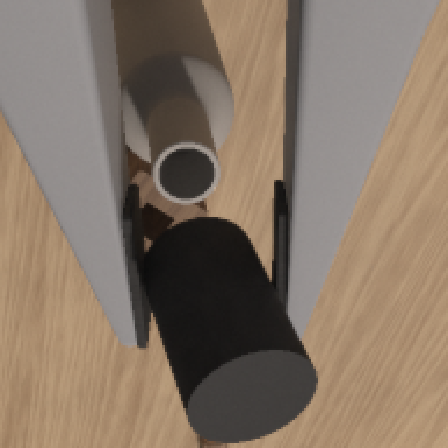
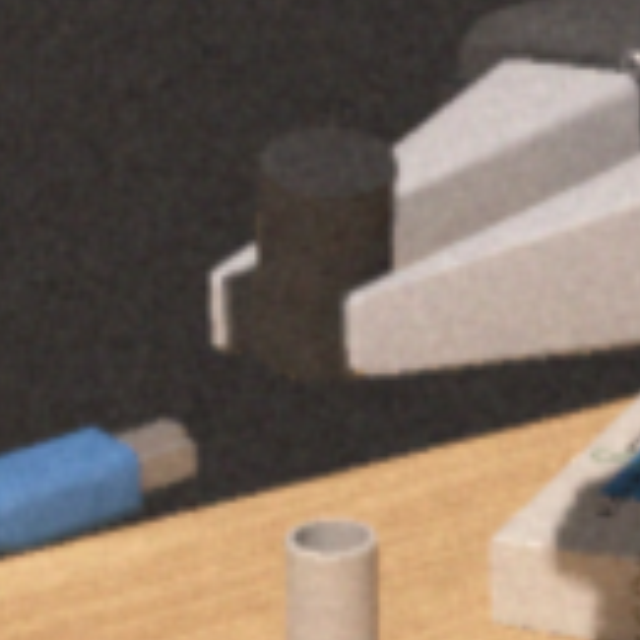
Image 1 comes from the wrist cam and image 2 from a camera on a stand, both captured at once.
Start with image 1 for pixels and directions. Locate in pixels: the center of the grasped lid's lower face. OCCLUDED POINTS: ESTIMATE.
(197, 264)
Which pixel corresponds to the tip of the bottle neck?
(186, 174)
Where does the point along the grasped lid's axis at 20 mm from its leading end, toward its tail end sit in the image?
(232, 348)
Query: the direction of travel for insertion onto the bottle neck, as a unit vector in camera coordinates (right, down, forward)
[-0.14, -0.68, 0.72]
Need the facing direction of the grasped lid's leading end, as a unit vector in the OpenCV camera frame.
[-0.29, -0.72, 0.63]
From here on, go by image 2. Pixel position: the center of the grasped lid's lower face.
(320, 346)
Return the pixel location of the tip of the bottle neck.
(331, 536)
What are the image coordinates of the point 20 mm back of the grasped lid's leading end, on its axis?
(325, 225)
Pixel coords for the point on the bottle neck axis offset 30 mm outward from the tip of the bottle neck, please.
(327, 343)
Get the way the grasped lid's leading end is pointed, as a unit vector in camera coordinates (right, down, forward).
[-0.10, 0.88, 0.46]
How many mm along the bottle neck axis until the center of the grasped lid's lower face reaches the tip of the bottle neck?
29.4 mm
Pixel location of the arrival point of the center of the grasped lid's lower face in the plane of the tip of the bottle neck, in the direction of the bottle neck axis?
(323, 536)
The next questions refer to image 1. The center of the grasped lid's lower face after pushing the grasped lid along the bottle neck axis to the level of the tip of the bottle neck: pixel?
(182, 177)
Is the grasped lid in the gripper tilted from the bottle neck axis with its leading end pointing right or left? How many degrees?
8 deg left
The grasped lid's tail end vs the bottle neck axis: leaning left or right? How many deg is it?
8 deg right
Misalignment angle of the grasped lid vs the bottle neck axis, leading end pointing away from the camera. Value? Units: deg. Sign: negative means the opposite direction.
-6
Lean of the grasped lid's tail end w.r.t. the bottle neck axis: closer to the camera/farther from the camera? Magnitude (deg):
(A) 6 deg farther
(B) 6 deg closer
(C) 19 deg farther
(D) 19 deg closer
A
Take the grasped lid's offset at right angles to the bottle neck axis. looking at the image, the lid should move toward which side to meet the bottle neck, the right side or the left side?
the right side
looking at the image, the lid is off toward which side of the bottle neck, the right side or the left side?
the left side
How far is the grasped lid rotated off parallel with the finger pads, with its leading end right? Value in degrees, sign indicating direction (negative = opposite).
-16
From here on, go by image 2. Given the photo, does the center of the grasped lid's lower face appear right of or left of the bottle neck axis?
Left
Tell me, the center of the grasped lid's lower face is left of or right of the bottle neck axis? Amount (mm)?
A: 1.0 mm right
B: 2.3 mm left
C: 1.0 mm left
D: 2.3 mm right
C
